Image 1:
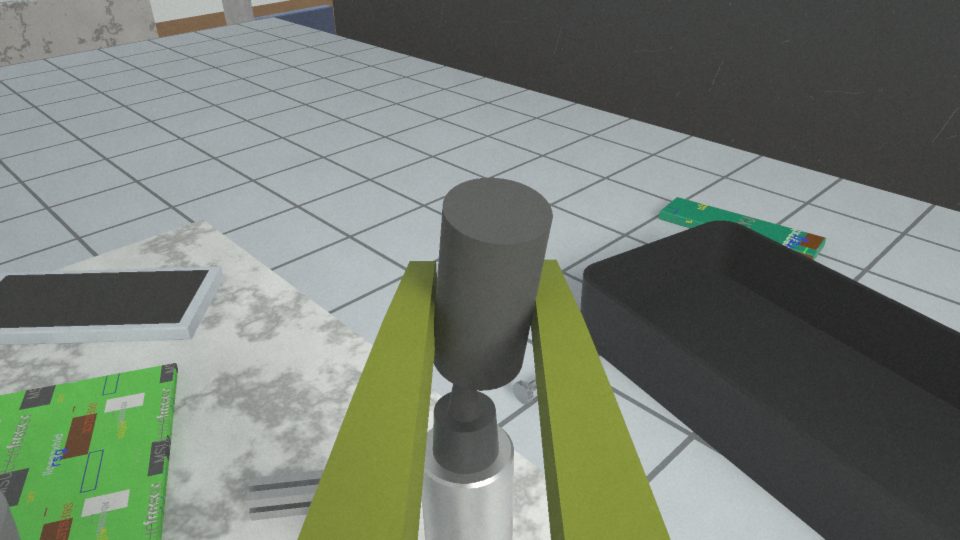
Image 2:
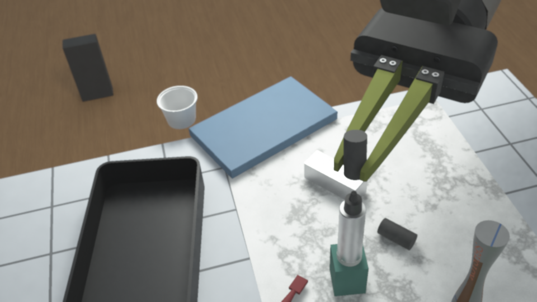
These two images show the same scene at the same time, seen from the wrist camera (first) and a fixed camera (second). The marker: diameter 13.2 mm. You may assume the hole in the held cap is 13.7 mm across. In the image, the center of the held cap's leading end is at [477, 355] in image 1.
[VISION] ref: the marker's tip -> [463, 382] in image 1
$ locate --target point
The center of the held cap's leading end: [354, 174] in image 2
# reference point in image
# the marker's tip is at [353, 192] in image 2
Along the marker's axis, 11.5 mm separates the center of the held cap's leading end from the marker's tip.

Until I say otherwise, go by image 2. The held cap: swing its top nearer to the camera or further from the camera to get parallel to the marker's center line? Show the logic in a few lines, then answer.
If it were straight, the held cap would be seen about 43° from end-on
It's seen about 54° from end-on
Its top leans 54 - 43 = 11° further from the camera, so its leading end points nearer to the camera
Final answer: nearer
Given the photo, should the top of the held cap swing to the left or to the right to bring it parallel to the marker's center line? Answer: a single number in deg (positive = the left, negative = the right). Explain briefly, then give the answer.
Leading end at [354, 174]
30 mm back along its center line: [355, 136]
If it were straight, that would be at [357, 142]
The difference has a component of 2.0 px to the left
At about 1.56 px/mm, that's 2.0 / 1.56 = 1.3 mm
Its top leans asin(1.3 / 30) = 2° that way, so its leading end points to the right
Final answer: -2
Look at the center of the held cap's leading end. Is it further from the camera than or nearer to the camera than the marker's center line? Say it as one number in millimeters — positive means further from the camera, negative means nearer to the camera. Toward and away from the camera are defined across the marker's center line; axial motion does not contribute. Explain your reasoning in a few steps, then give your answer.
Image 2: leading end at [354, 174], marker at [353, 192]
Image 1: leading end at [477, 355], marker at [463, 382]
Let g be the gap along the axis, d the offset away from image 2's camera, and s the offset to the right in image 2
s ≈ -0.4 mm
In image 2 it looks 12.7 mm out along the axis: 0.66 g + 0.75 d = 12.7
In image 1 it looks 4.5 mm out along the axis: 0.76 g - 0.62 d - 0.2 s = 4.5
Solving: g = 11.4 mm, d = 6.9 mm
Final answer: 6.9
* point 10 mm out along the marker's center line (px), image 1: [462, 339]
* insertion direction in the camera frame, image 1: [0.01, 0.85, 0.53]
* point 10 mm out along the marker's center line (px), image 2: [354, 183]
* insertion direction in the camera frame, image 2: [0.05, 0.71, 0.70]
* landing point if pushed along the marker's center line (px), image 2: [353, 185]
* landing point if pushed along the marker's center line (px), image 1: [478, 406]
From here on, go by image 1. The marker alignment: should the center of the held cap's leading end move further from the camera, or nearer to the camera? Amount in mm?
further, 6.4 mm
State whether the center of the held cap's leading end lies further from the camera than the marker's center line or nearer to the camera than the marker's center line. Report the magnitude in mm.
nearer, 6.4 mm
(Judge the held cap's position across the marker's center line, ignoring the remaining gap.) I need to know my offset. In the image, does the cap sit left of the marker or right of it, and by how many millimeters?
Right of it, 2.6 mm
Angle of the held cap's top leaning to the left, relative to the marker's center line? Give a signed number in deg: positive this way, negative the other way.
-6
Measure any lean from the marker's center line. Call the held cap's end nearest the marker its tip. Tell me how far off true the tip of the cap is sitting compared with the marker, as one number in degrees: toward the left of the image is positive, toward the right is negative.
6°
